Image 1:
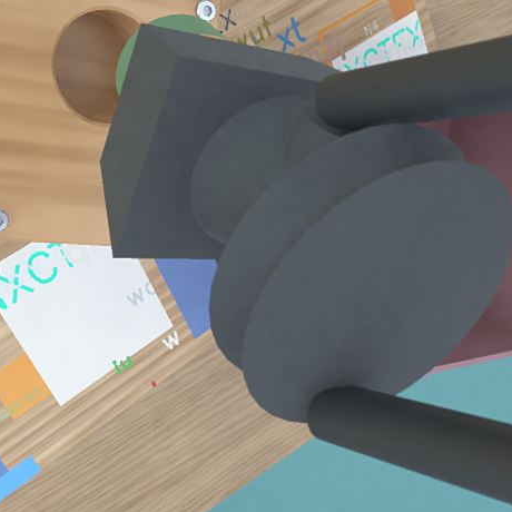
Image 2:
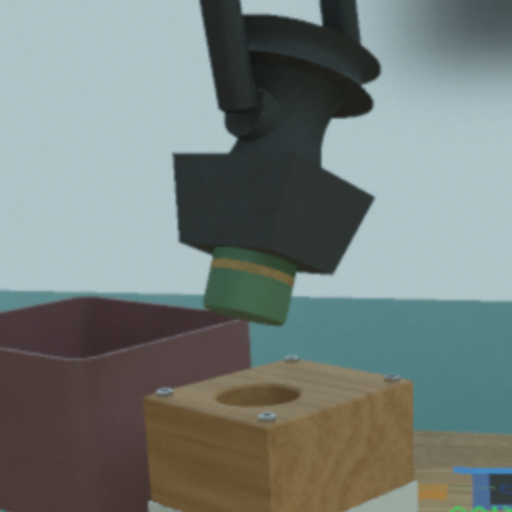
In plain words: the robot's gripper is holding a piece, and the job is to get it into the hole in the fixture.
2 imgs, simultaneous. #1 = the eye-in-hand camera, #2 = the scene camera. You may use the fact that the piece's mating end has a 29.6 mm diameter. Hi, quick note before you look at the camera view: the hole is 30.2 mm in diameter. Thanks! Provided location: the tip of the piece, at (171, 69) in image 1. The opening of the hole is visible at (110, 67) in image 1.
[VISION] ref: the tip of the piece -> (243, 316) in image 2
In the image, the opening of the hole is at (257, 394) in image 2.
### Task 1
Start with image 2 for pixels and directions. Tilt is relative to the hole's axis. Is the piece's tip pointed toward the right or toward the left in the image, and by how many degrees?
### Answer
Toward the left, 15°
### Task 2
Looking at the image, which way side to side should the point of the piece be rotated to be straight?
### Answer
Right
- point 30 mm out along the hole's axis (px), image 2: (253, 310)
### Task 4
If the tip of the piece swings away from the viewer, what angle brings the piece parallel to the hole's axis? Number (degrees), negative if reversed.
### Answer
18
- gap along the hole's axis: 27.9 mm
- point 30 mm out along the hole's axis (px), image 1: (160, 72)
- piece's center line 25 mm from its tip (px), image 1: (215, 116)
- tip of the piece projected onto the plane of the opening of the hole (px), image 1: (123, 64)
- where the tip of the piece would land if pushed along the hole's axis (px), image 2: (247, 393)
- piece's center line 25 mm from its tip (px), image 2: (258, 246)
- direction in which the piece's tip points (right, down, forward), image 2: [-0.21, 0.98, -0.02]
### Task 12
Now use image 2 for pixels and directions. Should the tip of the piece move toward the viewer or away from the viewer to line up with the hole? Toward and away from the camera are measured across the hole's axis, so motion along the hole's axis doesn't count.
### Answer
toward
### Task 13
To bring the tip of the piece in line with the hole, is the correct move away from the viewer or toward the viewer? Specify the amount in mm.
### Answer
toward, 1.7 mm
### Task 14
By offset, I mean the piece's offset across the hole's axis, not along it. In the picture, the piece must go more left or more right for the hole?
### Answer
More right
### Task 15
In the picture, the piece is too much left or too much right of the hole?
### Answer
Too much left
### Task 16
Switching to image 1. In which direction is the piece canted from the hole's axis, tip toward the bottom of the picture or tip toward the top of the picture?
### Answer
up
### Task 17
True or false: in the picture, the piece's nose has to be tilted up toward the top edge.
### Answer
False
